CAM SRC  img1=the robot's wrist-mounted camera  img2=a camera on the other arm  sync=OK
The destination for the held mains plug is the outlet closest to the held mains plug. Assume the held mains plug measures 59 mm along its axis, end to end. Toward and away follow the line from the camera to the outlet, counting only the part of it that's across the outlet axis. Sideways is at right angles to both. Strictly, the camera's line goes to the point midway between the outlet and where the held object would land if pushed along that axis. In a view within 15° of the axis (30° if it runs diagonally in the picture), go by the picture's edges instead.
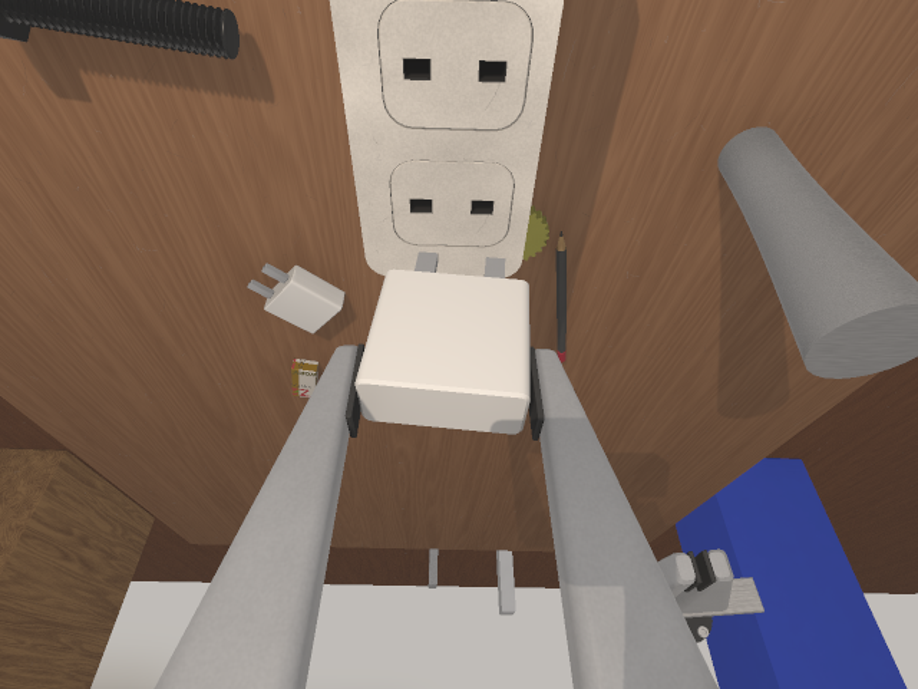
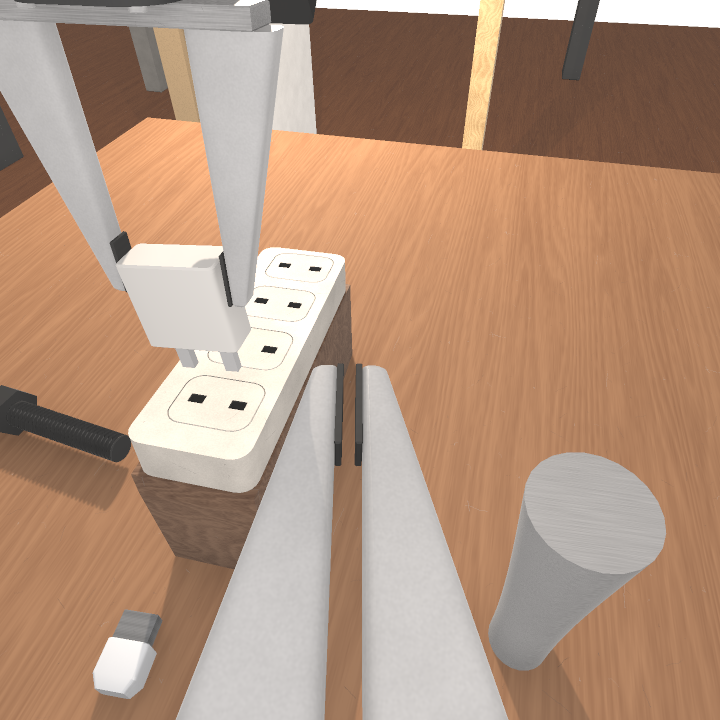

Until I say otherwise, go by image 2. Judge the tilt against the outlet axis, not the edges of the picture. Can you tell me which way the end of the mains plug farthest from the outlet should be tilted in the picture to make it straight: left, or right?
Right

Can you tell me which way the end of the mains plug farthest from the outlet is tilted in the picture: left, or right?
Left

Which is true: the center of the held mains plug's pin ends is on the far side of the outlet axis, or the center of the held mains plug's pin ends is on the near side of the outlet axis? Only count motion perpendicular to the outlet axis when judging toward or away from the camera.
near side

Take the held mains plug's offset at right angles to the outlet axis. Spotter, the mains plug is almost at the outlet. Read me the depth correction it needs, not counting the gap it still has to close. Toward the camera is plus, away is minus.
-4.3 mm
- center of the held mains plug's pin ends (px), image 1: x=461, y=258
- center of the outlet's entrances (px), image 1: x=451, y=207
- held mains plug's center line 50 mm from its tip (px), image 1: x=445, y=381
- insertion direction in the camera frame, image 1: [0.00, -0.74, 0.67]
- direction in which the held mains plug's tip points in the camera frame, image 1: [0.09, -0.75, 0.65]
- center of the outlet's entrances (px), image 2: x=217, y=401
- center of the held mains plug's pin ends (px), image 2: x=212, y=367
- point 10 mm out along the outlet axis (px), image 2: x=213, y=387
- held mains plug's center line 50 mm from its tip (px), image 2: x=178, y=274
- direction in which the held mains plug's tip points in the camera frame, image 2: [0.09, 0.76, 0.65]
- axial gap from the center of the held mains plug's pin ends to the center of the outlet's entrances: 26.2 mm
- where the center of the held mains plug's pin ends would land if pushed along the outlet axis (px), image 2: x=221, y=406
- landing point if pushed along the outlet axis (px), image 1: x=461, y=214

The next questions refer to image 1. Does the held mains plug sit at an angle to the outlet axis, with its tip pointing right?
yes

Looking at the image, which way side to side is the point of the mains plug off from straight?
Right
